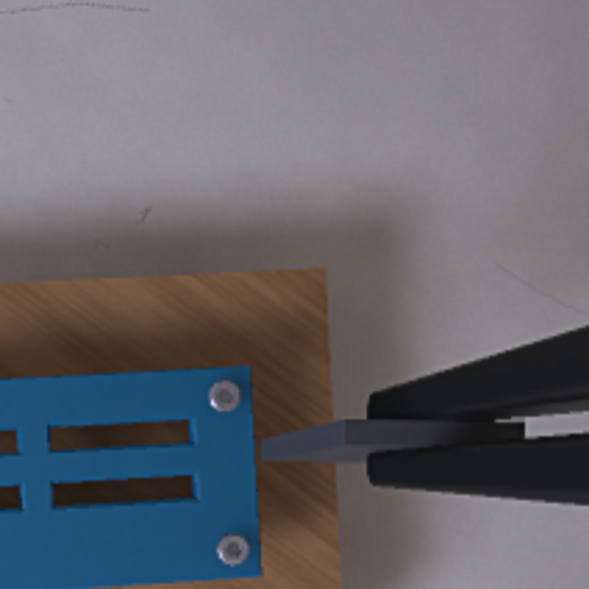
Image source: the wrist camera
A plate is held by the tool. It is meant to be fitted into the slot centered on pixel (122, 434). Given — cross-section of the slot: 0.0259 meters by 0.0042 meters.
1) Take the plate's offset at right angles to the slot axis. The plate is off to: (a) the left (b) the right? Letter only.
b
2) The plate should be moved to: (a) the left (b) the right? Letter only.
a
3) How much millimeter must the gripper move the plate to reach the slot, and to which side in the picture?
33.0 mm to the left
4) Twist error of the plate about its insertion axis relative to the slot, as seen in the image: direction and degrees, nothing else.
clockwise 4°
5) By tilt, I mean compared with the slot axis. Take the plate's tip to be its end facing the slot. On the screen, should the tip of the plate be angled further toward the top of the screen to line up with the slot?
Yes
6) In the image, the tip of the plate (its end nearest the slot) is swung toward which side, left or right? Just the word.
left
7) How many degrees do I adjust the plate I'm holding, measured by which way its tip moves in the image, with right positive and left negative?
2°
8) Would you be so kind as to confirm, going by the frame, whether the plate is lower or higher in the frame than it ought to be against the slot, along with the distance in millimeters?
Lower, 3.7 mm
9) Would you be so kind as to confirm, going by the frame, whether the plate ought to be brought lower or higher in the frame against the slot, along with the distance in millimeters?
Higher, 3.7 mm
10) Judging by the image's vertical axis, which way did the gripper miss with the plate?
Down
